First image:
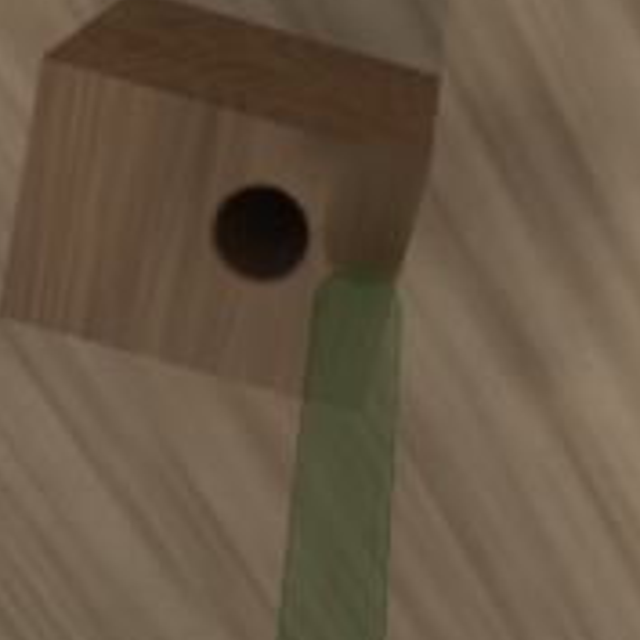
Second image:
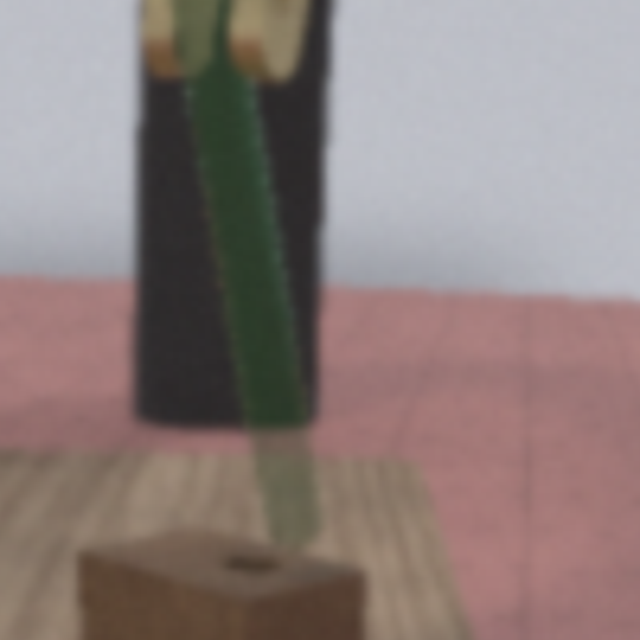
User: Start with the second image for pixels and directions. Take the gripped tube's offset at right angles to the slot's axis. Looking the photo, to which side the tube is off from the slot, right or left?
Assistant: Right
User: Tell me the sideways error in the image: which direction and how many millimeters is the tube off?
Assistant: Right, 6.5 mm
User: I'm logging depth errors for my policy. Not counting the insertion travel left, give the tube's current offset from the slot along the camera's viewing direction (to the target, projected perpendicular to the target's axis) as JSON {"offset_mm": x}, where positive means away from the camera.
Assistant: {"offset_mm": -7.6}
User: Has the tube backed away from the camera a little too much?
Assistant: No
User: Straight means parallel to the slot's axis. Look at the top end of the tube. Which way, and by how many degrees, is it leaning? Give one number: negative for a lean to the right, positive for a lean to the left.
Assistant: +10°
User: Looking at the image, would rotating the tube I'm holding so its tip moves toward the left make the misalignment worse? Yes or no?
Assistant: No
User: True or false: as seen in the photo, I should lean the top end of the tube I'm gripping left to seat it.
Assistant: False
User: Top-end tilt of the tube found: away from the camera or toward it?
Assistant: The top end is tilted 19° toward the camera.
